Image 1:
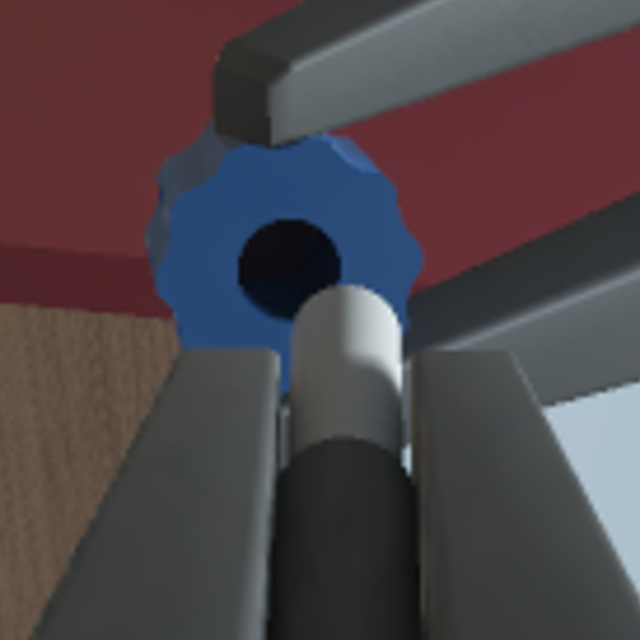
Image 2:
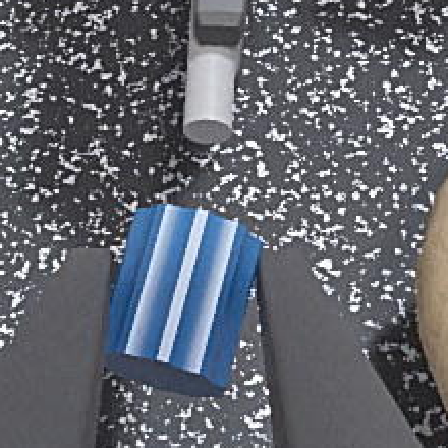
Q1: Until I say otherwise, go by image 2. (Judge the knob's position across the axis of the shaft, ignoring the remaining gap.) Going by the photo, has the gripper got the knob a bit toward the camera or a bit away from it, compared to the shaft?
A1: A bit away from the camera, 3.6 mm.
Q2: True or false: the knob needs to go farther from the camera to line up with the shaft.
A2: False
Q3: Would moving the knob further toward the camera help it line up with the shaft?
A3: Yes
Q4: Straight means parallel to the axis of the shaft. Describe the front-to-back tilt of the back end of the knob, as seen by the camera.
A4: Leaning away from the camera
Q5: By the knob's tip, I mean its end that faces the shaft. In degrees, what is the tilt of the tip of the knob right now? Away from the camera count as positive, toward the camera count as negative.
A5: -6°
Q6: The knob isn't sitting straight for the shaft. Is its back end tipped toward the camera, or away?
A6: Away
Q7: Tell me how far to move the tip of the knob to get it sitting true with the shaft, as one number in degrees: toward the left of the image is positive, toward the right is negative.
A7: 11°
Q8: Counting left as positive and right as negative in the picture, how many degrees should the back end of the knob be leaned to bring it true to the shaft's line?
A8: -11°
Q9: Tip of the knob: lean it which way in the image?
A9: Left
